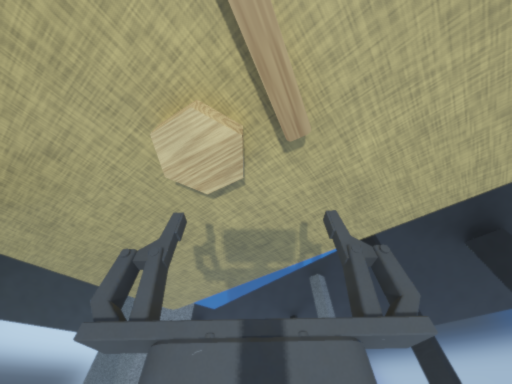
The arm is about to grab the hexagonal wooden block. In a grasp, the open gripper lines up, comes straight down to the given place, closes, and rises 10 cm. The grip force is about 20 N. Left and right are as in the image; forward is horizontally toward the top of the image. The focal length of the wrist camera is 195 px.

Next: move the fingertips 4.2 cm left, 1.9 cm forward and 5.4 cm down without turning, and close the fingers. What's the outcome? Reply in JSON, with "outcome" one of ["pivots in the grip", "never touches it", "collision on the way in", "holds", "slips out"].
{"outcome": "holds"}
